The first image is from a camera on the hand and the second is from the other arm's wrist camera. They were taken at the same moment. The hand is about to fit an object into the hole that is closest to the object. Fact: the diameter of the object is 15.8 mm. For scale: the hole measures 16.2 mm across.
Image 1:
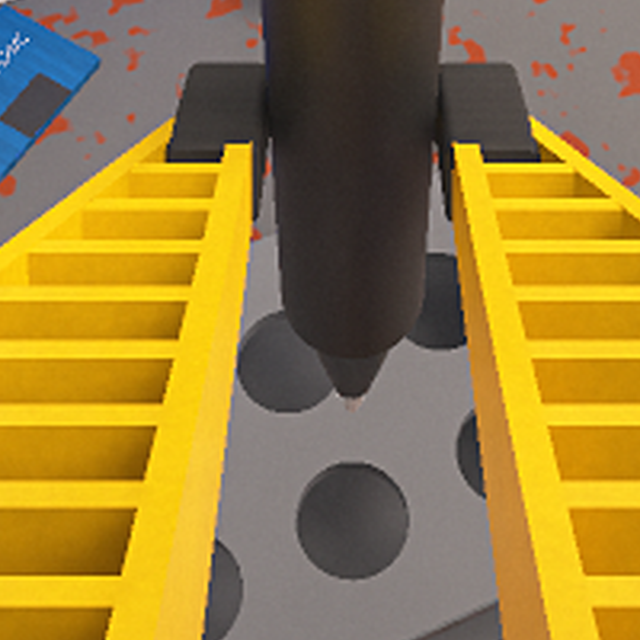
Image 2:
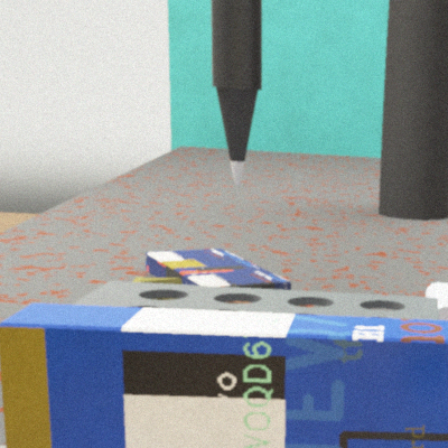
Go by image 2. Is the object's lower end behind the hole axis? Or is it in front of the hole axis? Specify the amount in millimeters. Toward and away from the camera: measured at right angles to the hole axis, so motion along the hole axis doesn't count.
0.1 mm behind
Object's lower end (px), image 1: [352, 406]
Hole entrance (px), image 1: [352, 519]
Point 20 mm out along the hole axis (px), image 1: [352, 465]
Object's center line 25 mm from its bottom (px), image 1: [352, 316]
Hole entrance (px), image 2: [237, 298]
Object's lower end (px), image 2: [237, 184]
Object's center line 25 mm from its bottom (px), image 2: [237, 108]
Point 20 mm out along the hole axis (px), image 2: [237, 241]
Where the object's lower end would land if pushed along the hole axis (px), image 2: [238, 298]
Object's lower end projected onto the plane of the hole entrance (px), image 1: [352, 520]
